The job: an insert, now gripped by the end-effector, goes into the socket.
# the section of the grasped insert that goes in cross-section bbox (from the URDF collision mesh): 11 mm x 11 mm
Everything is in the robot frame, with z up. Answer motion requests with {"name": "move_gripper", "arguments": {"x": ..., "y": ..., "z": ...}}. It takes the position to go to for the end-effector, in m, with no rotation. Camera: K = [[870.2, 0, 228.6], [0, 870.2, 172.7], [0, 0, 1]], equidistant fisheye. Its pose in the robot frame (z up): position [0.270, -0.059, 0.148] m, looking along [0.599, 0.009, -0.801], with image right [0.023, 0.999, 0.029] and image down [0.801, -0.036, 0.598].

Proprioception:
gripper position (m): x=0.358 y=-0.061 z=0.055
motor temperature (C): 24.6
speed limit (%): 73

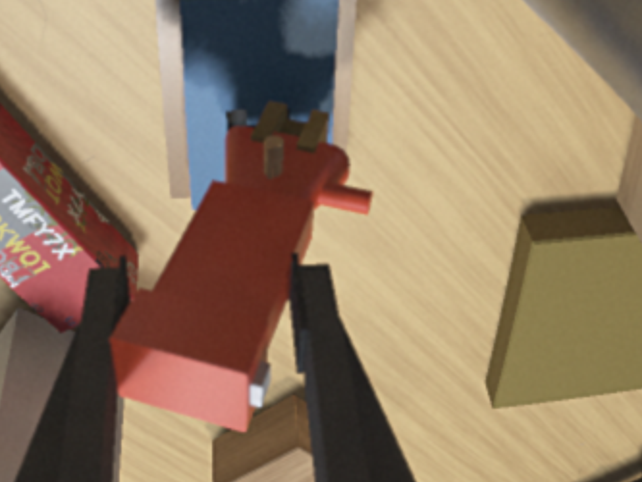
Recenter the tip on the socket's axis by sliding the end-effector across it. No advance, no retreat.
{"name": "move_gripper", "arguments": {"x": 0.362, "y": -0.068, "z": 0.055}}
